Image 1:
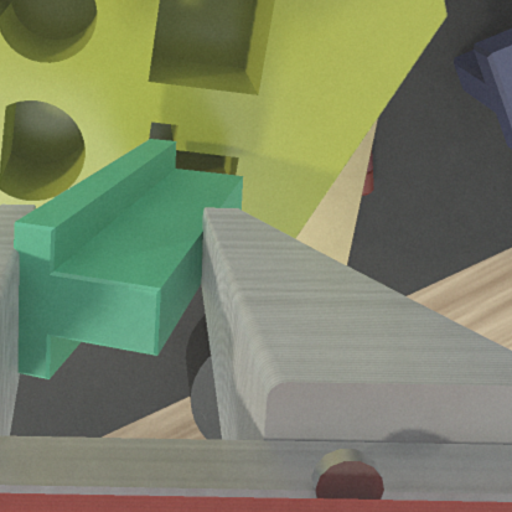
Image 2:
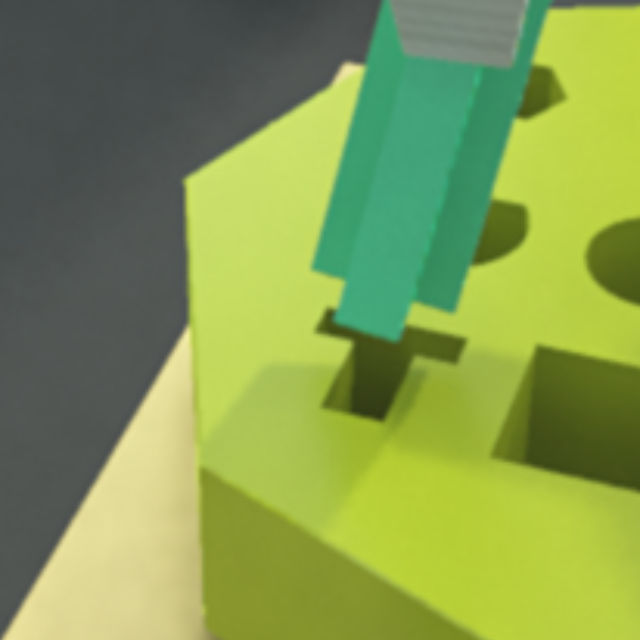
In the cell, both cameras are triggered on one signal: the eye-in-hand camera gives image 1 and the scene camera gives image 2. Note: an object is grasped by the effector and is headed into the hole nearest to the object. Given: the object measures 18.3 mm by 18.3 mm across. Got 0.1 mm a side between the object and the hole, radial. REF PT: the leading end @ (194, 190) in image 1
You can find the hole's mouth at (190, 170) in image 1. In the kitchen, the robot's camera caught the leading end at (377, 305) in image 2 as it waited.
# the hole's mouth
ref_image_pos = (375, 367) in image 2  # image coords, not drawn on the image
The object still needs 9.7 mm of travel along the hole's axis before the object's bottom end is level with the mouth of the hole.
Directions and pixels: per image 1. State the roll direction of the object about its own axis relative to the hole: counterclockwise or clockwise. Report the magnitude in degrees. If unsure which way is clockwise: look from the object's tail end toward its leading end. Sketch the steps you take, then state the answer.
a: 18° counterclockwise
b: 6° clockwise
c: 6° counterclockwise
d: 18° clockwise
Across its leading end, its midline runs from (148, 185) to (242, 196)
Matched to the hole, that would run from (148, 180) to (242, 201)
So it's rolled about 6° counterclockwise
Answer: c

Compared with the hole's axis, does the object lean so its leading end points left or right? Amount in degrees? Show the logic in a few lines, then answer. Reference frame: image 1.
Leading end at (194, 190)
50 mm back along its center line: (113, 276)
If it were straight, that would be at (227, 351)
The difference has a component of 96.6 px left
At about 7.69 px/mm, that's 96.6 / 7.69 = 12.6 mm
Its tail end leans asin(12.6 / 50) = 15° that way, so its leading end points right
Answer: Right, 15°

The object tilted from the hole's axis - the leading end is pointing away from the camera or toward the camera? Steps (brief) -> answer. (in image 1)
Leading end at (194, 190)
50 mm back along its center line: (113, 276)
If it were straight, that would be at (227, 351)
The difference has a component of 80.9 px toward the camera
At about 6.91 px/mm, that's 80.9 / 6.91 = 11.7 mm
Its tail end leans asin(11.7 / 50) = 14° that way, so its leading end points away from the camera
Answer: Away
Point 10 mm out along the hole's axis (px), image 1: (194, 191)
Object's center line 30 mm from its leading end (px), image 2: (445, 68)
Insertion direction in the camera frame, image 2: [-0.01, 0.74, 0.68]
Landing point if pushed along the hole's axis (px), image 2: (374, 367)
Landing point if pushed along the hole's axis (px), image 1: (190, 170)

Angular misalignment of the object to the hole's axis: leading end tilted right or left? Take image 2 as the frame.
Left

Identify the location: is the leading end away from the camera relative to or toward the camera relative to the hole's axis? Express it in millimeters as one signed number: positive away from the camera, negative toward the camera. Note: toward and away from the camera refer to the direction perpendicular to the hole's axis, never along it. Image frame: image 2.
0.0
